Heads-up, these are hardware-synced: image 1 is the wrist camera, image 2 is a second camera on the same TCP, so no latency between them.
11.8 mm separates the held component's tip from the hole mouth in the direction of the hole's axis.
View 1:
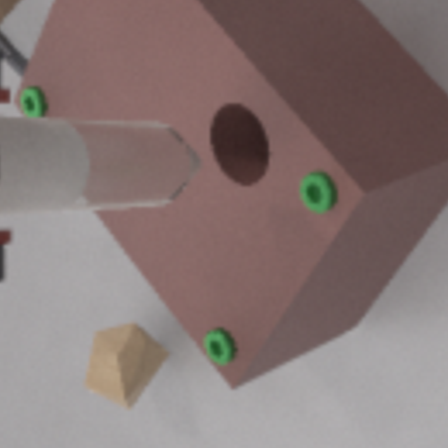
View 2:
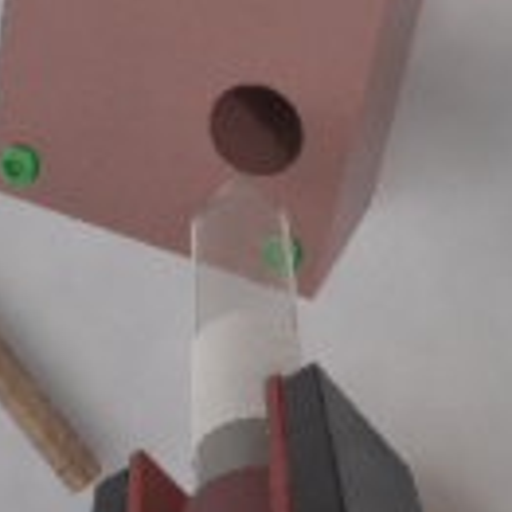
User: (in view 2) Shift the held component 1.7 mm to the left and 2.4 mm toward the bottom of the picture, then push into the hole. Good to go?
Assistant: No. That move goes the wrong way. Tilt the held component's back end 20° to the left and 7° toward the top of the picture, pivoting on its tip. Shift the held component 1.7 mm to the left and 2.4 mm toward the top of the picture. Then push it straight in.
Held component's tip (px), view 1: (193,163)
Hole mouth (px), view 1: (239,144)
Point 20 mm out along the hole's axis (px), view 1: (136,177)
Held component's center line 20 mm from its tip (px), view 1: (111,164)
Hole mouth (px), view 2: (255,130)
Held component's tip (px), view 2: (237,187)
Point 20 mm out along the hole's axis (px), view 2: (199,194)
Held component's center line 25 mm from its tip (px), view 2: (244,312)
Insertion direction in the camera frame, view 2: [0.31, -0.37, 0.87]
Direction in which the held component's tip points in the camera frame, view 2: [-0.05, -0.50, 0.87]
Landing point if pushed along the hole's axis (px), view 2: (268,150)
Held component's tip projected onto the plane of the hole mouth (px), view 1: (253,144)
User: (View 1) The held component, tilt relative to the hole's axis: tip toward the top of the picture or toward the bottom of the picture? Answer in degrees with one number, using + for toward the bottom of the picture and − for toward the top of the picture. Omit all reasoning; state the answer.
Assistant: 9
